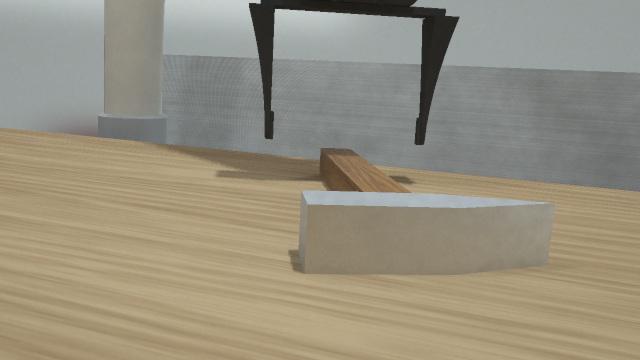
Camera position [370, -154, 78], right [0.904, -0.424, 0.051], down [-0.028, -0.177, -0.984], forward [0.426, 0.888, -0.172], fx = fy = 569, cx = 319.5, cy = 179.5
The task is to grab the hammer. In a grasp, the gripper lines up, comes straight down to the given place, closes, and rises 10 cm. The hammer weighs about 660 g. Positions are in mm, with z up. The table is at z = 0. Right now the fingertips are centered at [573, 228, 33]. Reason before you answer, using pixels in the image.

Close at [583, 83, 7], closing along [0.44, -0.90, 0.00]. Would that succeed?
Open fingertips: [394, 201] and [585, 238]
Their height above the table: 7 mm
Way in: a finger hits the hammer at [390, 178].
Answer: No.
